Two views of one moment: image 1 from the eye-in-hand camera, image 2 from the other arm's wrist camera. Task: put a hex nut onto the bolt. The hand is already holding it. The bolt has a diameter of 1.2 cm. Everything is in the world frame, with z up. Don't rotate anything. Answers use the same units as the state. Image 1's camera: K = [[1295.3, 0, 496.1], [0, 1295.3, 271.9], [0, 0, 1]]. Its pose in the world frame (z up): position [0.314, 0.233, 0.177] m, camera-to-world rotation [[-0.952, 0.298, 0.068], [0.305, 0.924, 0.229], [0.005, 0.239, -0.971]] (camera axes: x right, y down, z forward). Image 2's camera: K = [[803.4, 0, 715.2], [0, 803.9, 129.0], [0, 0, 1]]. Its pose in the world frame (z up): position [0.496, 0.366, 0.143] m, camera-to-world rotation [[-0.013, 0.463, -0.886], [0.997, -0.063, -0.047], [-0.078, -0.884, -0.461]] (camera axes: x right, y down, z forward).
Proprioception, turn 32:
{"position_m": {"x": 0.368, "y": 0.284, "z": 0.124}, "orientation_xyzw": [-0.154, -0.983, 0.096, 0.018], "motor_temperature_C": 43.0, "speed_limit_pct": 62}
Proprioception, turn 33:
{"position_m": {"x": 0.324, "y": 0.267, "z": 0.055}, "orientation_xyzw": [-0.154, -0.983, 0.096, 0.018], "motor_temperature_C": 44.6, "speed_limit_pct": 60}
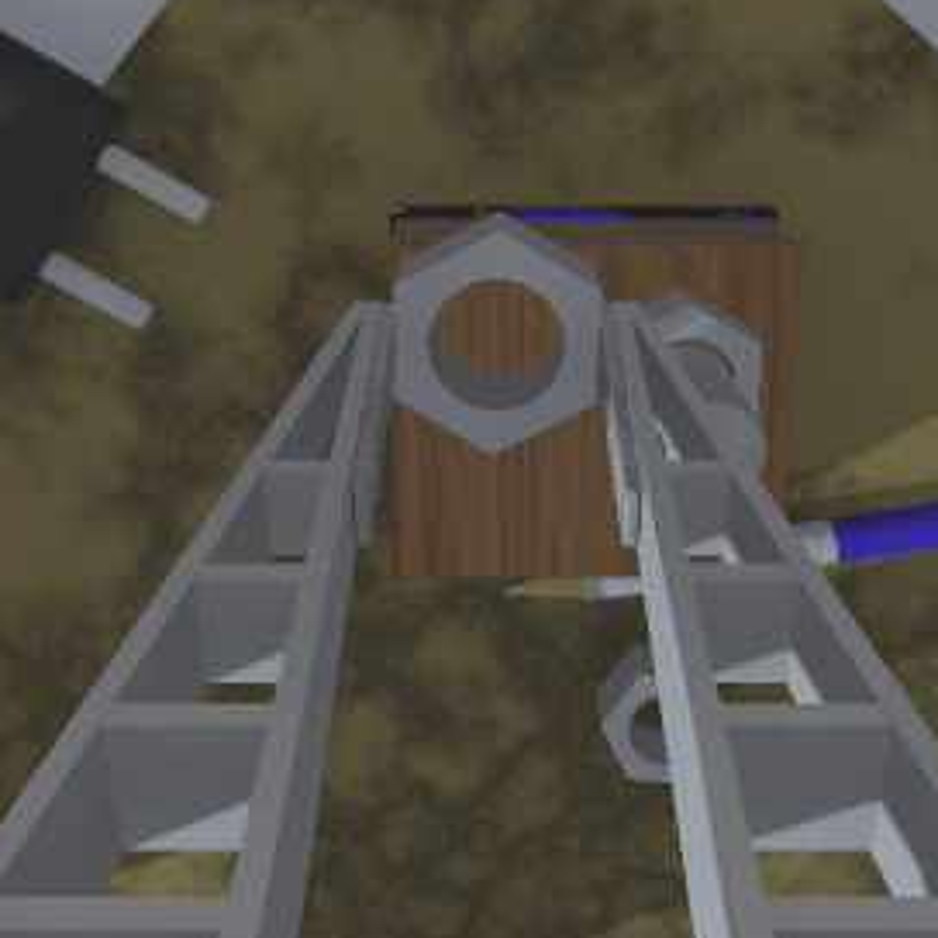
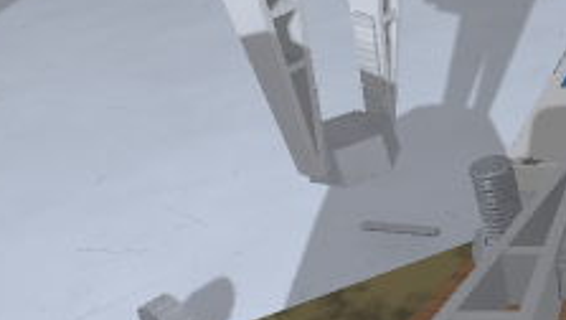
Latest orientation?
[-0.154, -0.983, 0.096, 0.018]
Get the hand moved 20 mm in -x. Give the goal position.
{"x": 0.304, "y": 0.267, "z": 0.055}
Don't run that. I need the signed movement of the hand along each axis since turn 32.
{"x": -0.044, "y": -0.017, "z": -0.069}
